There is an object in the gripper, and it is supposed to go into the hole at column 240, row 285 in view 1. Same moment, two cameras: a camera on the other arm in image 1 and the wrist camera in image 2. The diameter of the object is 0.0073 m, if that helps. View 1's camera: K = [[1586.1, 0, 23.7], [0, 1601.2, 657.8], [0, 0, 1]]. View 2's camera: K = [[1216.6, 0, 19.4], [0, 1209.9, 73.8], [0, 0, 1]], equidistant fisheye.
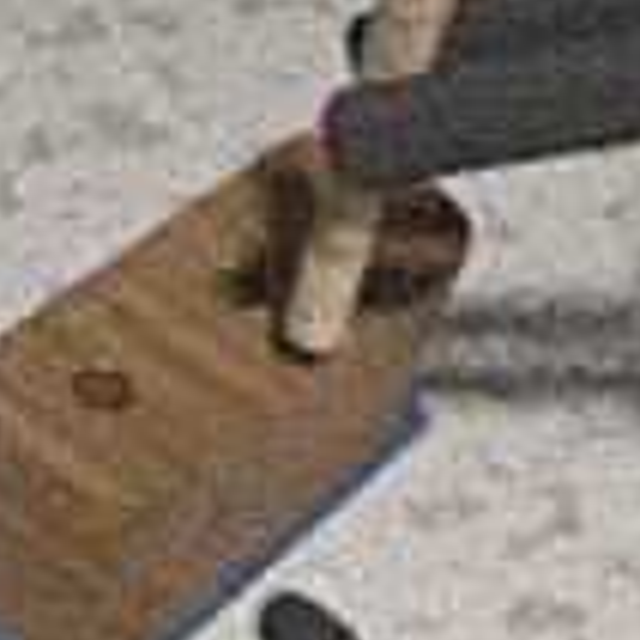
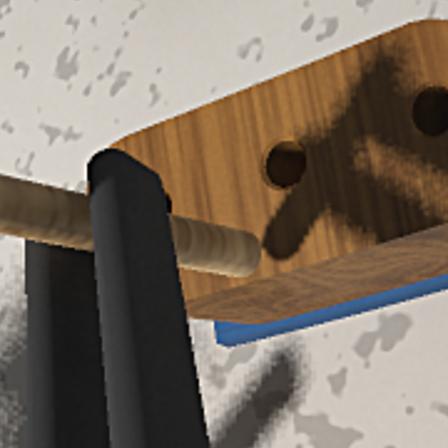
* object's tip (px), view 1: (311, 331)
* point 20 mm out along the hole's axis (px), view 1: (277, 163)
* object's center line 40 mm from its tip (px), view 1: (398, 52)
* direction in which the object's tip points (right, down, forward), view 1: [-0.07, 0.53, 0.84]
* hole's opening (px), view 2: (283, 163)
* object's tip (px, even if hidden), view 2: (244, 254)
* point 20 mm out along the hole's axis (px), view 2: (212, 141)
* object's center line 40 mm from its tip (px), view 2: (66, 218)
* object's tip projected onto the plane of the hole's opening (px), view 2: (267, 258)
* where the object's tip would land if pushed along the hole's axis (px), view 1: (297, 369)
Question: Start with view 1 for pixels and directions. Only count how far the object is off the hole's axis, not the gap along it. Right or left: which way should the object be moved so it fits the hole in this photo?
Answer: left
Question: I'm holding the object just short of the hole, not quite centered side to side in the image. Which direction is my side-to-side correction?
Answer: Leftward.
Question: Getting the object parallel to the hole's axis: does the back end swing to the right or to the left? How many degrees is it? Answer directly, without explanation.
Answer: right, 2.0°
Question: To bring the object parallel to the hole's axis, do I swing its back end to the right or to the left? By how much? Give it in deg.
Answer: right, 2.0°
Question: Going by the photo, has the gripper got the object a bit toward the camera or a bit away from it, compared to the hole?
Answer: A bit toward the camera, 11 mm.
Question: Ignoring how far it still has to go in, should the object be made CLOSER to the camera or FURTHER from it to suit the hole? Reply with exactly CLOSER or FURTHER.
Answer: FURTHER
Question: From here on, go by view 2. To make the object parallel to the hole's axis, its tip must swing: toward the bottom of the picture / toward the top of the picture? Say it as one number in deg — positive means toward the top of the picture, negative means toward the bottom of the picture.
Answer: 0.5
